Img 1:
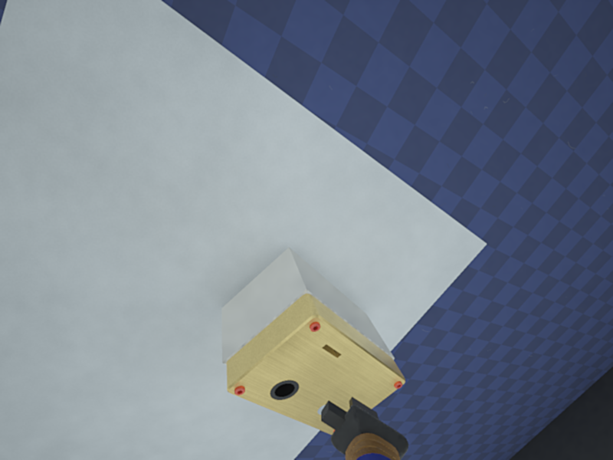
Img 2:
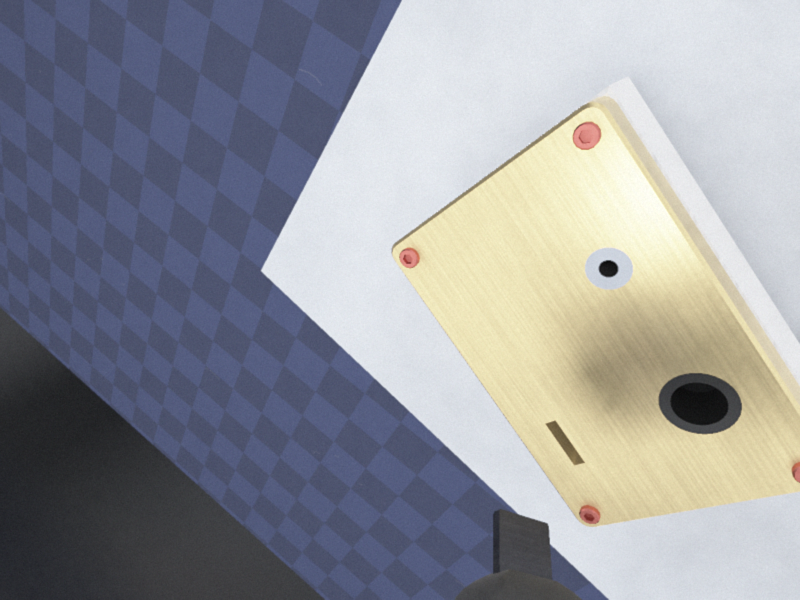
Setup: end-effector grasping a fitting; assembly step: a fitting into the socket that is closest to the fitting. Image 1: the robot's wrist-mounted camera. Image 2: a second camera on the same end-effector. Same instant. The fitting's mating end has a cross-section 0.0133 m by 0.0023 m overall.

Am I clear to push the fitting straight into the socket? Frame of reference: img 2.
No. Tilt the fitting's rear end 20° to the left and 23° nearer to the camera, pivoting on its tip. Twist it 16° clockwise, as seen from its rear end. Shift the fitting 4.1 mm to the right and 1.0 mm further from the camera. Then slide it straight in.
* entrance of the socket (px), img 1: (331, 351)
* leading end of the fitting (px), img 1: (362, 406)
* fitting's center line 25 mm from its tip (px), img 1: (371, 453)
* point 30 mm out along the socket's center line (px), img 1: (354, 406)
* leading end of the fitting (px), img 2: (521, 517)
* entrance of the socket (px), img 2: (565, 443)
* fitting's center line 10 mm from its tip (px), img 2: (522, 566)
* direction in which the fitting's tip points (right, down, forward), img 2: [0.12, -0.77, 0.63]
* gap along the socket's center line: 30.1 mm
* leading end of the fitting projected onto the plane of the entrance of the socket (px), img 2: (550, 434)
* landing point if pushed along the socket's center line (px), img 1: (338, 351)
